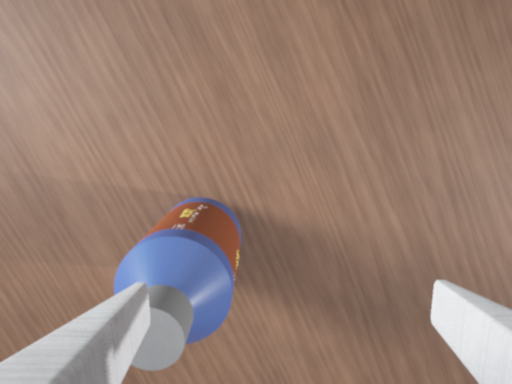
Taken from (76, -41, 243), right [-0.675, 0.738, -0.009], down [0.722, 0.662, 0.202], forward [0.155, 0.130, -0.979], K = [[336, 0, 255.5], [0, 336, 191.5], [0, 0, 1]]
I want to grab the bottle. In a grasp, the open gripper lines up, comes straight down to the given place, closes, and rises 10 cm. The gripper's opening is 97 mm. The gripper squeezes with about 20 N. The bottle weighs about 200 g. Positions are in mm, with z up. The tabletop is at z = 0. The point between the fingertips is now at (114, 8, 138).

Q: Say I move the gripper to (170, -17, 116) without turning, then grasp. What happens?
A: It's held firmly, and lifts cleanly.
